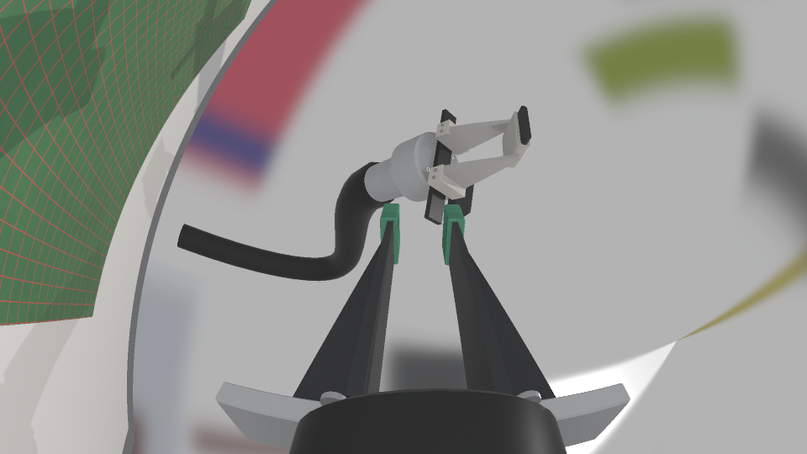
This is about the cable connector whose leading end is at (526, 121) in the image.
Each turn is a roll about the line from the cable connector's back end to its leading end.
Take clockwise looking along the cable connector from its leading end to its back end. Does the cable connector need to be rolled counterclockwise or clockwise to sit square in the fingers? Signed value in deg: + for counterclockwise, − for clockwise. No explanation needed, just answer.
-4.9
